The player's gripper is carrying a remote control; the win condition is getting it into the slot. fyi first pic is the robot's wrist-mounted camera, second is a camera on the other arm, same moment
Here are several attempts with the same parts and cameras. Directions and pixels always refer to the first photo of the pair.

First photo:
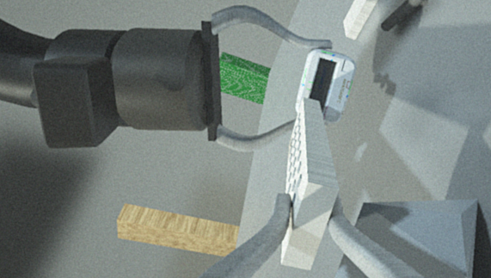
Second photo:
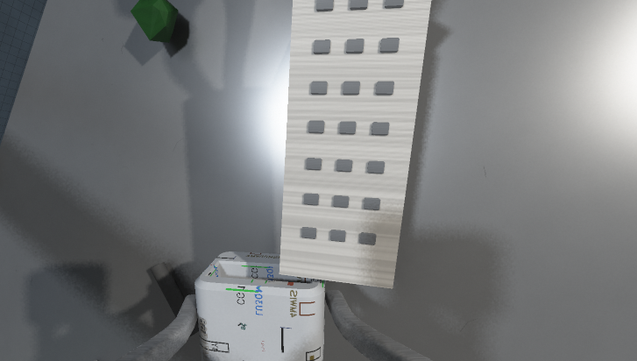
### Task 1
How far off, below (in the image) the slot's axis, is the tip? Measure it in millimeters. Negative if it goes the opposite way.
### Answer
27.0

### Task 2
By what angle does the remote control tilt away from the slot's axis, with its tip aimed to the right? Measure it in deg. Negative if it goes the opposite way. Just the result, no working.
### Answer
-2

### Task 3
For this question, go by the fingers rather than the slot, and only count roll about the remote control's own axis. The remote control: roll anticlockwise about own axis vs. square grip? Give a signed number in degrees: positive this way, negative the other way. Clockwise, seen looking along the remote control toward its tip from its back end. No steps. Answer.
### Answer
-17

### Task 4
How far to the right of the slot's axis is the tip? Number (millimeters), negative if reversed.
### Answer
-13.4

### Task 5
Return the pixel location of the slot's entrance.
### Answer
[321, 87]

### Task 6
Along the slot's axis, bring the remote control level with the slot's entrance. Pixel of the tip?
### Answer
[303, 122]

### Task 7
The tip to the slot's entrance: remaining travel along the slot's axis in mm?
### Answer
3.4 mm

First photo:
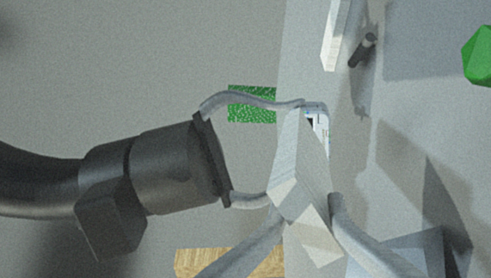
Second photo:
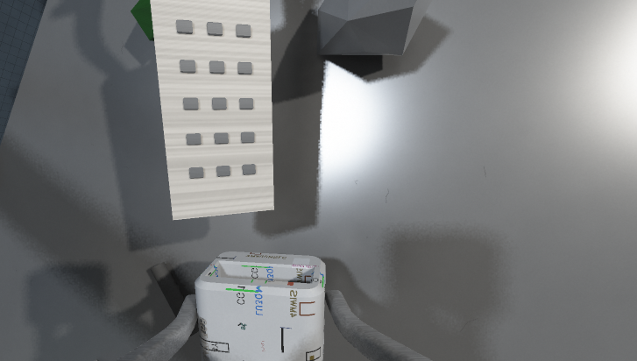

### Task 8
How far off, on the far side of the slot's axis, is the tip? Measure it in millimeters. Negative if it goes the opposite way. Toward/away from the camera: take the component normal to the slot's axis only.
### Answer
-15.3

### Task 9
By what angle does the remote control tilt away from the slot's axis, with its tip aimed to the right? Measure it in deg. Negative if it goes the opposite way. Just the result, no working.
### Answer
0

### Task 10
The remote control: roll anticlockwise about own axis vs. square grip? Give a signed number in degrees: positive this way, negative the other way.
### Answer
29

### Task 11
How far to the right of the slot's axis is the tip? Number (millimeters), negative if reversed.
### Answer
0.5

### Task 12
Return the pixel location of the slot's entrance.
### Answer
[305, 141]

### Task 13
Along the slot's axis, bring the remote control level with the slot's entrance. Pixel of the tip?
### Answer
[306, 124]

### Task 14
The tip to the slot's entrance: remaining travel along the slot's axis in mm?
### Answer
25.1 mm

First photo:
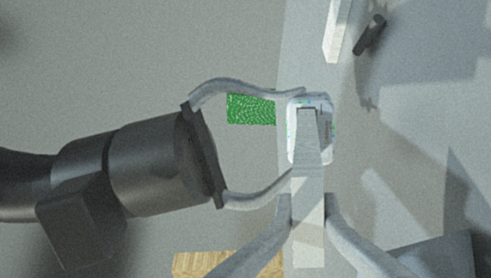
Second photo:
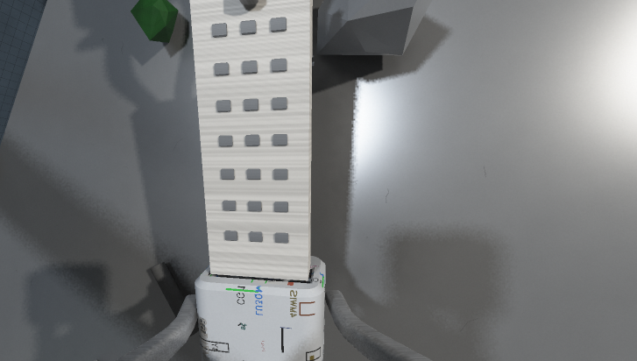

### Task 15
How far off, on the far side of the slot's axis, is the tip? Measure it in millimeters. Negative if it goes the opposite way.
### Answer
0.0

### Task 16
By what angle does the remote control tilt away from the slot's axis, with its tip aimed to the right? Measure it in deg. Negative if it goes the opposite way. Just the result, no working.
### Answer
0

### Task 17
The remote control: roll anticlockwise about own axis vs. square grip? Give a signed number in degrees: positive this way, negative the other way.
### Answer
0

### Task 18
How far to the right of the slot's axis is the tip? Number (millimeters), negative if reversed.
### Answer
0.0

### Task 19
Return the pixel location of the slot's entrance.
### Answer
[306, 134]

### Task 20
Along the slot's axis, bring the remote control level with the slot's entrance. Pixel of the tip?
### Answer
[306, 134]

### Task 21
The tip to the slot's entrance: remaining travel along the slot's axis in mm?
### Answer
0.2 mm

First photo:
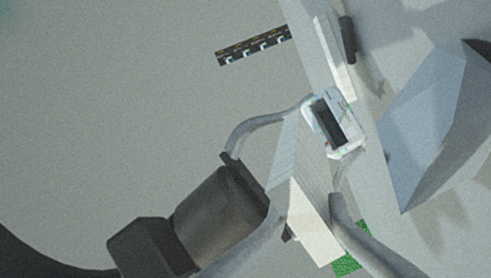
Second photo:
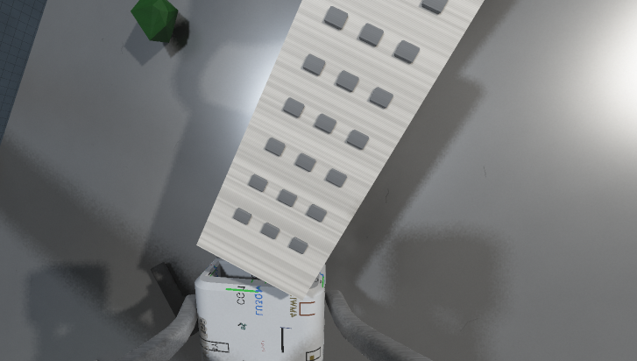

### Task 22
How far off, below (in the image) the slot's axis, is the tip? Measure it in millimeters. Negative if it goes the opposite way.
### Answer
10.0

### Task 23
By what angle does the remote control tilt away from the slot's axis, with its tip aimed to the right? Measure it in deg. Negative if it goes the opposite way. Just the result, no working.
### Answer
-12

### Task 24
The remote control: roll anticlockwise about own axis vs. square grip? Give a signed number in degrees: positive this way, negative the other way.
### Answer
31

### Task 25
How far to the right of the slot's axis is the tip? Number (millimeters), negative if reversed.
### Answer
-15.3

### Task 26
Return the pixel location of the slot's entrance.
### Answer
[328, 122]

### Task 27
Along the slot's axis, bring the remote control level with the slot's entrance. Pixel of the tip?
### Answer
[309, 135]

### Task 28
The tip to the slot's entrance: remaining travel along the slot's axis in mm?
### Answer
10.9 mm

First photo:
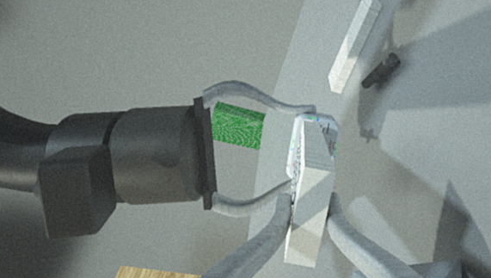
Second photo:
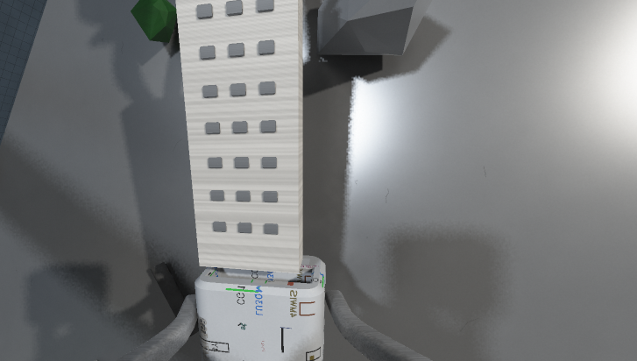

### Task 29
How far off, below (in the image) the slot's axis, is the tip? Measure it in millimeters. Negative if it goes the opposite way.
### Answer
-3.6

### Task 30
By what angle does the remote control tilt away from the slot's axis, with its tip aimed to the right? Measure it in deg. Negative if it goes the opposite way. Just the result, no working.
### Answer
1

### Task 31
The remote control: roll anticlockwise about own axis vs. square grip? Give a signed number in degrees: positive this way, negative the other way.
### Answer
-12

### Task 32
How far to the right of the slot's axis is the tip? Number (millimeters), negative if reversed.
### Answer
-2.7

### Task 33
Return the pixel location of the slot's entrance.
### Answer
[309, 150]

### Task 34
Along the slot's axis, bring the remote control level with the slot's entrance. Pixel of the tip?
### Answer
[306, 145]

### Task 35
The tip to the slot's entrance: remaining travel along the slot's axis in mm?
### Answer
4.8 mm
